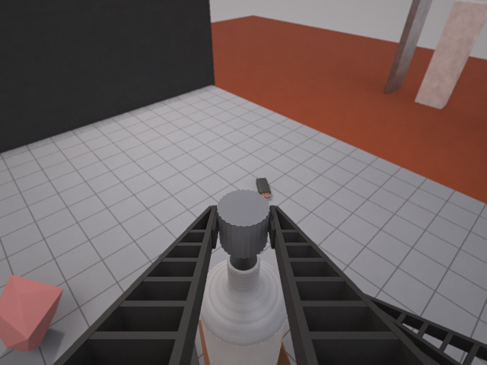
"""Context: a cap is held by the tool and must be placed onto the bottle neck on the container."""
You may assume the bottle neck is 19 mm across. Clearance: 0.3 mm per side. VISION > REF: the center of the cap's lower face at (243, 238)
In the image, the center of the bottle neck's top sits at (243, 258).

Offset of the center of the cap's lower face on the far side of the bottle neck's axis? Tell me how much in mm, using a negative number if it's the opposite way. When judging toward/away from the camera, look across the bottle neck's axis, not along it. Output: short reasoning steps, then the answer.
Leading end at (243, 238), bottle neck at (243, 258)
Gap along the axis ≈ 17.3 mm
Pushed straight on, it lands at (243, 258)
Its miss has a component of 0.0 px towards the camera
Scale that way ≈ 1.51 px/mm
Offset = 0.0 / 1.51 = 0.0 mm
Answer: 0.0

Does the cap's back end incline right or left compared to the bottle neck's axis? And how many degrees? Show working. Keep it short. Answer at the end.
Leading end at (243, 238)
20 mm back along its center line: (243, 211)
If it were straight, that would be at (243, 211)
The difference has a component of 0.1 px left
At about 2.1 px/mm, that's 0.1 / 2.1 = 0.0 mm
Its back end leans asin(0.0 / 20) = 0° that way
Answer: 0°
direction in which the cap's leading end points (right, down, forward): [0.00, 0.77, 0.64]
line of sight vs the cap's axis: 39°
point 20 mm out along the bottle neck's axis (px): (243, 235)
